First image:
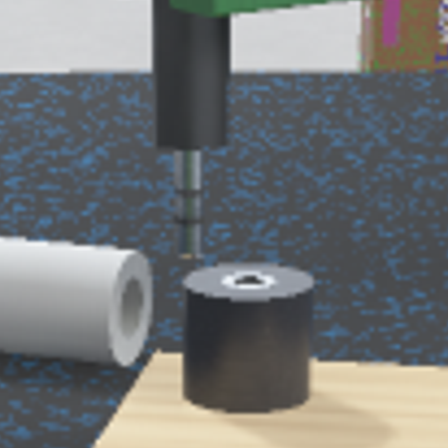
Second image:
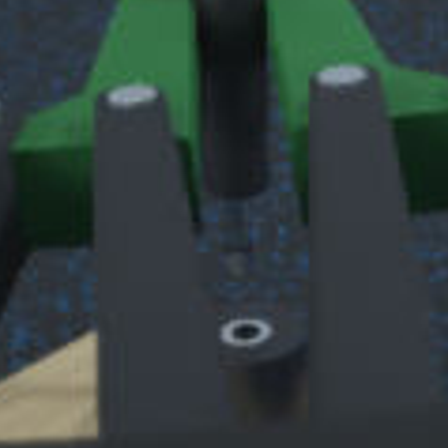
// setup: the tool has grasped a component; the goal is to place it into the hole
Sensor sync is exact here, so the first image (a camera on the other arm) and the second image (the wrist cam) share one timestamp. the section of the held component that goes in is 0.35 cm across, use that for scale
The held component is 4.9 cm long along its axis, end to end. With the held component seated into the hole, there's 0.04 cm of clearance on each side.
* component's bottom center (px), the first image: [190, 256]
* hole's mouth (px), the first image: [248, 281]
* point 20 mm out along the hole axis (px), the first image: [252, 124]
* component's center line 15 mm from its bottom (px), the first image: [190, 135]
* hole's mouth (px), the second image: [246, 332]
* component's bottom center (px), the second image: [239, 271]
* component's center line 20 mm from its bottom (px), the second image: [235, 144]
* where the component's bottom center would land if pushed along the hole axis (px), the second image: [243, 299]
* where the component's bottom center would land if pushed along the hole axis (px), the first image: [190, 292]
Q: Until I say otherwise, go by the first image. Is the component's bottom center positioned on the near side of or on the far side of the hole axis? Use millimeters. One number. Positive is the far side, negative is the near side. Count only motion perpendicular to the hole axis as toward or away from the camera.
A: -5
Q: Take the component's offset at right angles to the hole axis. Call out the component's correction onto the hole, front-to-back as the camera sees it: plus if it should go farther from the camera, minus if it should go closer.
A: +5 mm
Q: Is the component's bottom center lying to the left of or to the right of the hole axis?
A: left
